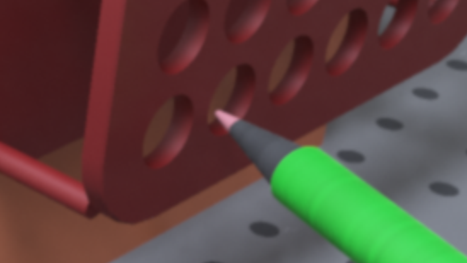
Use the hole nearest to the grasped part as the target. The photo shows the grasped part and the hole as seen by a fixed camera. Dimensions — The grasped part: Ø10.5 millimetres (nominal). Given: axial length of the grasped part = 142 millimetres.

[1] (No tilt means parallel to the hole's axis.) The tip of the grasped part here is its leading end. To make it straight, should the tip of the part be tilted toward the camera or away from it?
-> The tip should be tilted 17.4° toward the camera.
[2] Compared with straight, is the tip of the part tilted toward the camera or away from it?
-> The tip is tilted 17.4° away from the camera.
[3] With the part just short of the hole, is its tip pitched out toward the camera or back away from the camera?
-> Back away from the camera
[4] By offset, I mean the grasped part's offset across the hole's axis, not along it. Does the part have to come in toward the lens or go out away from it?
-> out
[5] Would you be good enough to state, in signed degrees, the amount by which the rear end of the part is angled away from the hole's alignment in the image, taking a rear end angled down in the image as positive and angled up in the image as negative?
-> +10.3°
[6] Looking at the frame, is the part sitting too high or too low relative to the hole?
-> Too low
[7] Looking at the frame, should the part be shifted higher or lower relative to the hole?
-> Higher
